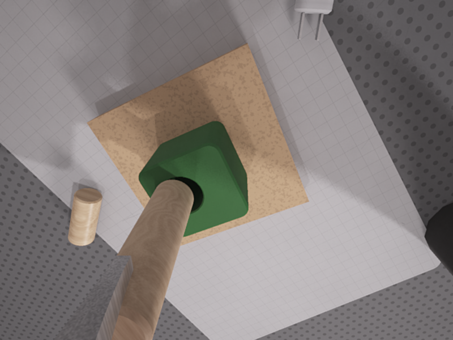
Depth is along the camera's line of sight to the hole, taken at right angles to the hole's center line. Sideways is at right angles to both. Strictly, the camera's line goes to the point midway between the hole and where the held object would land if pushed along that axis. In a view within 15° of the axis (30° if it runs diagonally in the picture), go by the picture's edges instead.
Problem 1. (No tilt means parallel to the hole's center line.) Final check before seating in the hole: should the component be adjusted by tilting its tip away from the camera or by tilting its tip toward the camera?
It should be adjusted by tilting its tip 2° toward the camera.
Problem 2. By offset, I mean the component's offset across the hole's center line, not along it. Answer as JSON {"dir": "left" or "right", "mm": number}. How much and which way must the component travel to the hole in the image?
{"dir": "right", "mm": 4.7}
